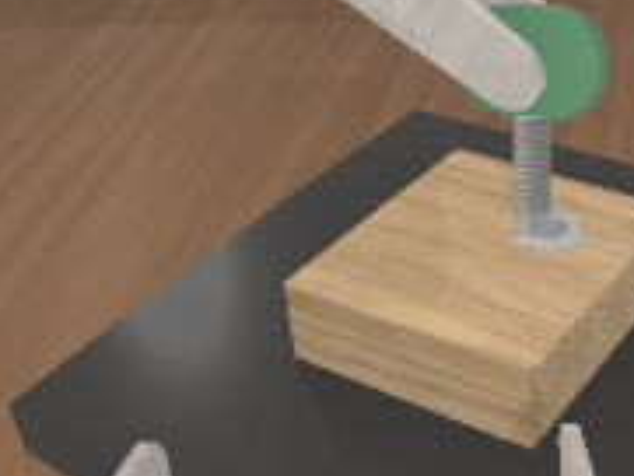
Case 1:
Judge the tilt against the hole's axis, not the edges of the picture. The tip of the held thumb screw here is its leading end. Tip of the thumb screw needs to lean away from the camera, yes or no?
Yes
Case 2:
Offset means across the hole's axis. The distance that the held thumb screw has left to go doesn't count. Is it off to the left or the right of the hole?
left
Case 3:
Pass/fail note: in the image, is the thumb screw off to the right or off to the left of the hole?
Off to the left
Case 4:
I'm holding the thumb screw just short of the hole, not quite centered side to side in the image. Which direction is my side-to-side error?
Leftward.
